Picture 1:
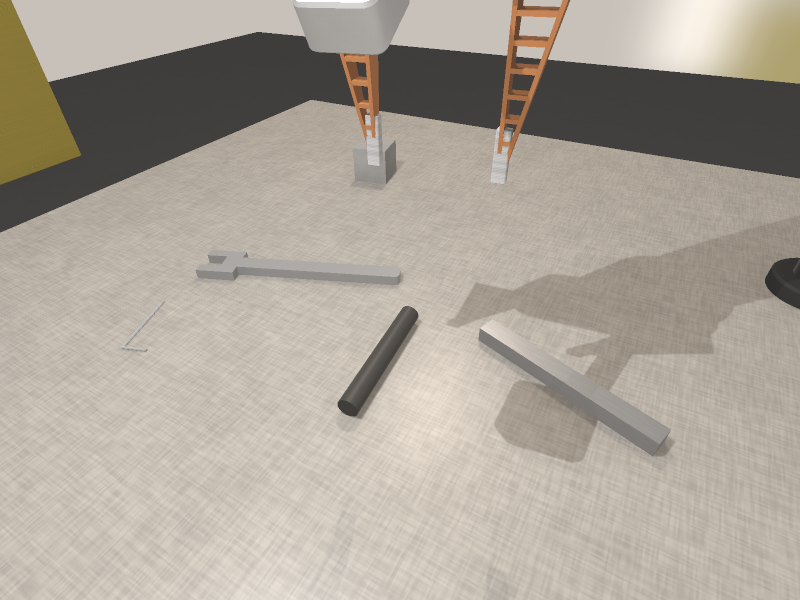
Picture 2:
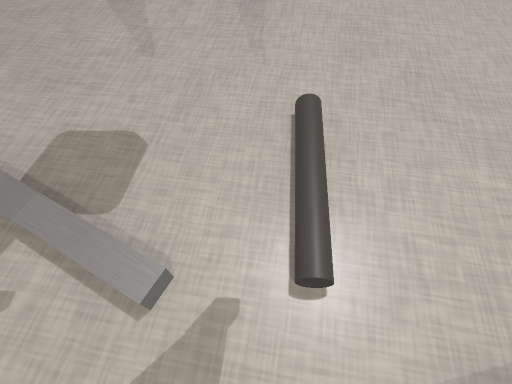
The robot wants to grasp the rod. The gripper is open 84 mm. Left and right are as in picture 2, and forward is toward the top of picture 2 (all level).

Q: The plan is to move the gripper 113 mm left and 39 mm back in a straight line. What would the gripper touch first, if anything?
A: Nothing
